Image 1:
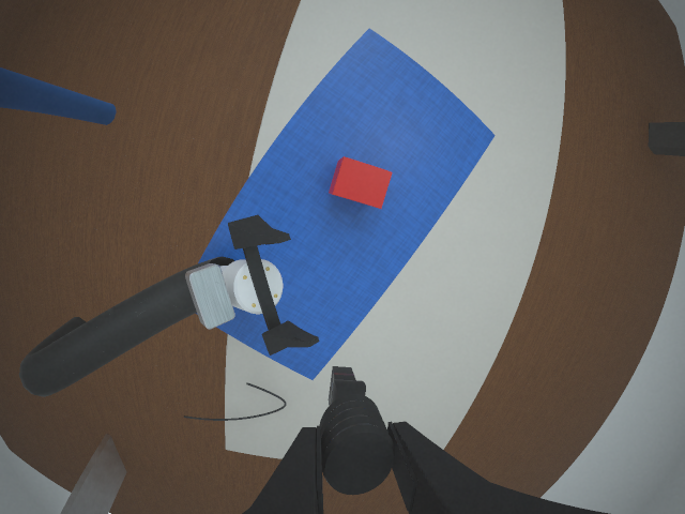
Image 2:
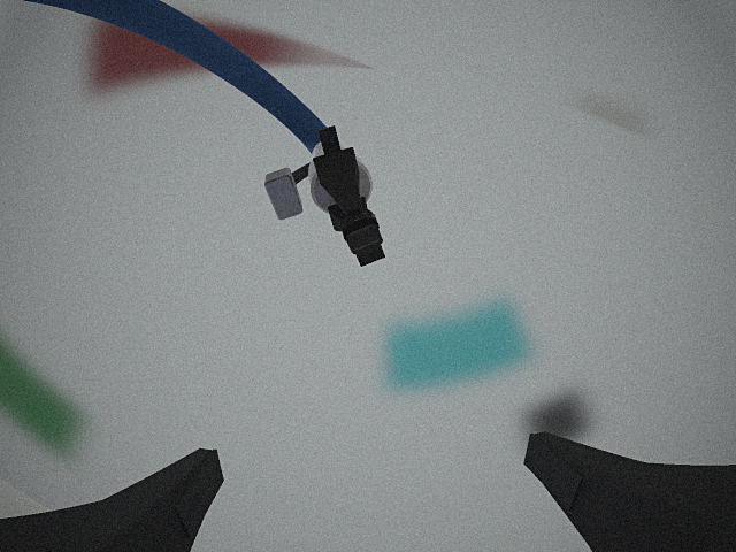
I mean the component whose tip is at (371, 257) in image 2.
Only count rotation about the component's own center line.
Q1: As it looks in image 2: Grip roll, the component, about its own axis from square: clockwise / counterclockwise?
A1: Counterclockwise
